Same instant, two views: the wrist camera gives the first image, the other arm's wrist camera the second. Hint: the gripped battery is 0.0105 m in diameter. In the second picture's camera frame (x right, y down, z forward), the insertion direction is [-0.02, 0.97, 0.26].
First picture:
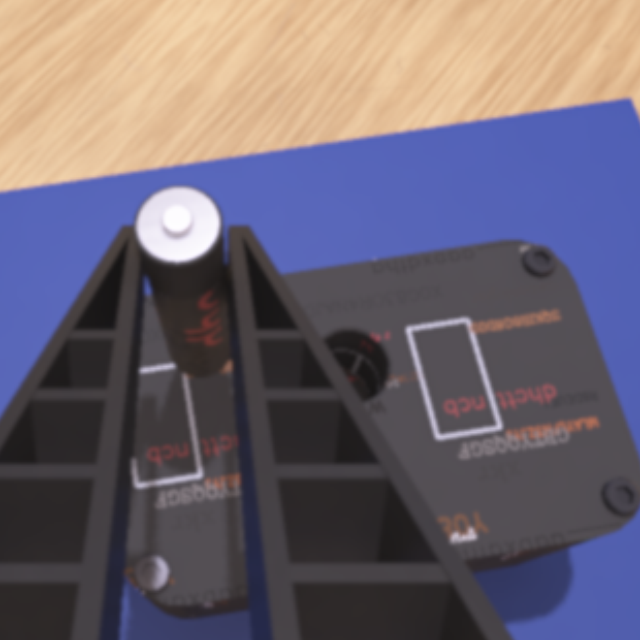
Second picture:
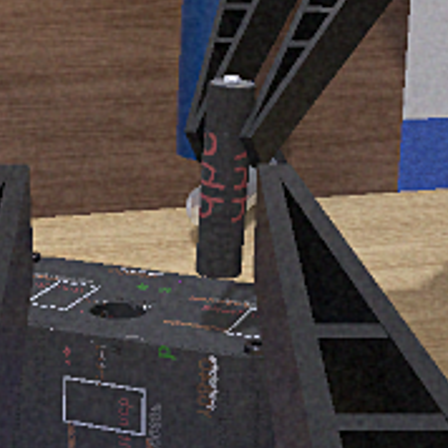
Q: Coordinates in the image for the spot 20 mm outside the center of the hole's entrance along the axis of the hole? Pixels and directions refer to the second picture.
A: (119, 228)
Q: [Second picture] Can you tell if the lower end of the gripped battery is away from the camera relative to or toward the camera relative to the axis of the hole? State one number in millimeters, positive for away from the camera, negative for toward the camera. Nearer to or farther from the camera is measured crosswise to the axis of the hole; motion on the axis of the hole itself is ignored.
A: -12
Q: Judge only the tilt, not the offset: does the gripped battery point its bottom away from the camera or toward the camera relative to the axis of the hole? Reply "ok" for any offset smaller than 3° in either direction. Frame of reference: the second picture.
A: ok
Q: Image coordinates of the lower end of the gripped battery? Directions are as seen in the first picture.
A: (200, 347)
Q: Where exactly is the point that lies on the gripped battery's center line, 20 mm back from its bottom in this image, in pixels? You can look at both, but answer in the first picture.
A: (192, 300)
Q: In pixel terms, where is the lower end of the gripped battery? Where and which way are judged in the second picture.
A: (218, 273)
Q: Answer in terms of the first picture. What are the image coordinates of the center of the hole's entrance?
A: (351, 365)
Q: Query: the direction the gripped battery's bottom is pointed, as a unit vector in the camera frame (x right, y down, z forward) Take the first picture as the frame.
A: [0.08, 0.41, 0.91]
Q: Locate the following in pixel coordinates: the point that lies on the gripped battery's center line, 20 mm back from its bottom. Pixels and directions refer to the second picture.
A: (224, 188)
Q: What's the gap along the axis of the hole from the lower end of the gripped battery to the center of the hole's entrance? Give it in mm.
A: 13 mm
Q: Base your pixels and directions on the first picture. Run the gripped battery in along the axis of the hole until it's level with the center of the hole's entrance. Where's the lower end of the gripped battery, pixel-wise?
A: (202, 372)
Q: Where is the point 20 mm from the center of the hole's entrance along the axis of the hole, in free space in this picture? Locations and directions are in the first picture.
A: (369, 325)
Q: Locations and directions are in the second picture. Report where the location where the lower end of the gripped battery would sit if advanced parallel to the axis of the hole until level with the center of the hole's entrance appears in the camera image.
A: (216, 328)
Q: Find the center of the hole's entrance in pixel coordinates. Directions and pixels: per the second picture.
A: (117, 309)
